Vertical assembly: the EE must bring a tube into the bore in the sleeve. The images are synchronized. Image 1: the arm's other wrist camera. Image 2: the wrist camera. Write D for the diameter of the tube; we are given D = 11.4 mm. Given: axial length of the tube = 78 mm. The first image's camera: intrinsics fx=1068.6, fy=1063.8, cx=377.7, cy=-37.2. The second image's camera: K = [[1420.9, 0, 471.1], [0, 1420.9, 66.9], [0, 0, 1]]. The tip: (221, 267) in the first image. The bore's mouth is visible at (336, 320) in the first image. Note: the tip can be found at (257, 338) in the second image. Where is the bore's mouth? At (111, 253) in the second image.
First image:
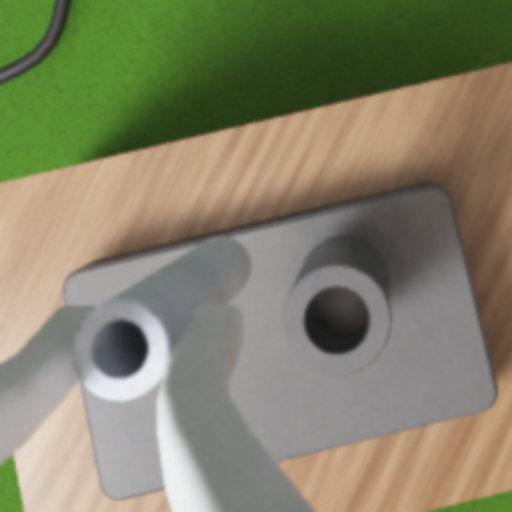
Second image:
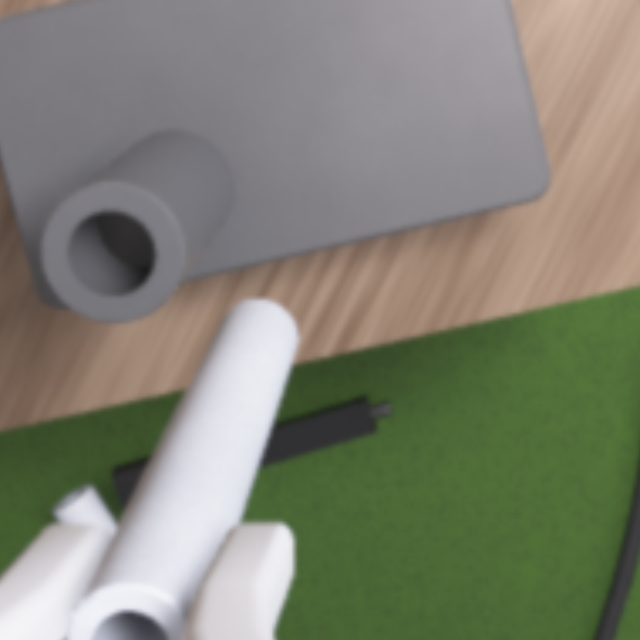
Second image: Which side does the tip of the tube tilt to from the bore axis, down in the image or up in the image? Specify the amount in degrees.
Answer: Up, 2°

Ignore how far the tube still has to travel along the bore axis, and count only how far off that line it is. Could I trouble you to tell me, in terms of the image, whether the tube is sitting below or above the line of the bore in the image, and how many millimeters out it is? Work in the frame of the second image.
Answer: Below, 10.8 mm

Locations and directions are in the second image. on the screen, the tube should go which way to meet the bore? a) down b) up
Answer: b

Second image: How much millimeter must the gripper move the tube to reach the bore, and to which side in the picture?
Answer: 21.6 mm to the left

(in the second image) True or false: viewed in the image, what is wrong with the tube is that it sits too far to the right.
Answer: True
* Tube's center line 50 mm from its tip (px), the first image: (168, 310)
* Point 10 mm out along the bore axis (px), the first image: (334, 331)
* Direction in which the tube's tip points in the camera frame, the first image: [0.01, 0.16, 0.99]
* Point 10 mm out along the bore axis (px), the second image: (93, 272)
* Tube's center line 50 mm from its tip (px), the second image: (190, 500)
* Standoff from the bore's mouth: 5.4 mm
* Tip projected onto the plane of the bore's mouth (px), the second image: (262, 326)
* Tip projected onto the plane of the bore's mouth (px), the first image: (225, 262)
